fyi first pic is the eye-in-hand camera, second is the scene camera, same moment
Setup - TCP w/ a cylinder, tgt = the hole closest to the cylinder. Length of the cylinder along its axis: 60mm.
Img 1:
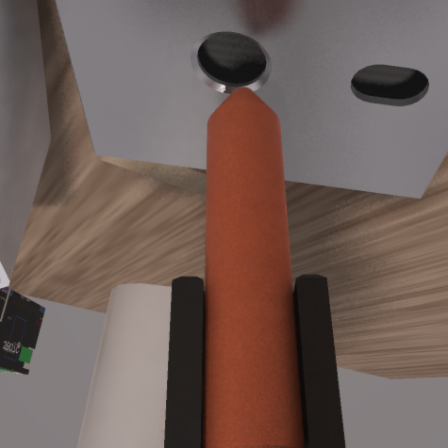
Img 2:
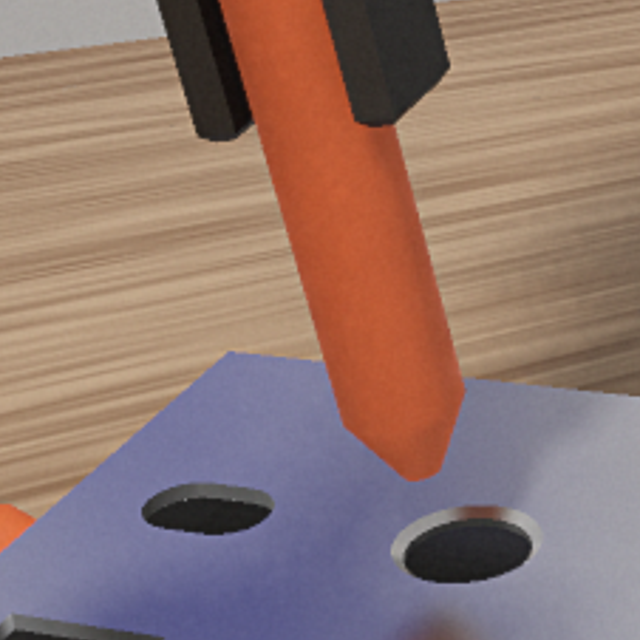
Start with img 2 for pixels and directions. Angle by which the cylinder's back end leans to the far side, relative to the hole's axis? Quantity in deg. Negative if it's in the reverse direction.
3
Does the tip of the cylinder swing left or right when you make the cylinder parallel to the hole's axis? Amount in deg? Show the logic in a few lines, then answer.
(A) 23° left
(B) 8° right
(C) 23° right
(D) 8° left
Tip at (422, 471)
30 mm back along its center line: (344, 192)
If it were straight, that would be at (386, 191)
The difference has a component of 42.5 px left
At about 10.73 px/mm, that's 42.5 / 10.73 = 4.0 mm
Its back end leans asin(4.0 / 30) = 8° that way, so its tip points right
So: D
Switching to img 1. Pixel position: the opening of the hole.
(230, 64)
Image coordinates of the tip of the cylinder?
(242, 95)
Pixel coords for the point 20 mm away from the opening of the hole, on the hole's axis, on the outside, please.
(215, 147)
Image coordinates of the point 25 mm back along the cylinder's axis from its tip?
(246, 214)
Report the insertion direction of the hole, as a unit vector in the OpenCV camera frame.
[0.12, -0.85, 0.52]
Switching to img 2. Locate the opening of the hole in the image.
(467, 543)
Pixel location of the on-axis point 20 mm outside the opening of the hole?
(445, 365)
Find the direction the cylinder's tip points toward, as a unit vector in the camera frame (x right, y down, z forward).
[0.20, 0.90, 0.38]
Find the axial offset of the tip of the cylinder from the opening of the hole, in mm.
8.7
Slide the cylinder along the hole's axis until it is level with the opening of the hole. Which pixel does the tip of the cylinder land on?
(431, 547)
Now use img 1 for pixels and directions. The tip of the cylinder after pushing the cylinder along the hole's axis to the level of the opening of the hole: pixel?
(248, 60)
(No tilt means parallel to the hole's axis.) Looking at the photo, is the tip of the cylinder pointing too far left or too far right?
It's pointing too far left.
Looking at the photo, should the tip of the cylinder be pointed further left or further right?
It should be pointed further right.
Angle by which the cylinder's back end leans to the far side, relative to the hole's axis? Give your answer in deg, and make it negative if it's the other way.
-1
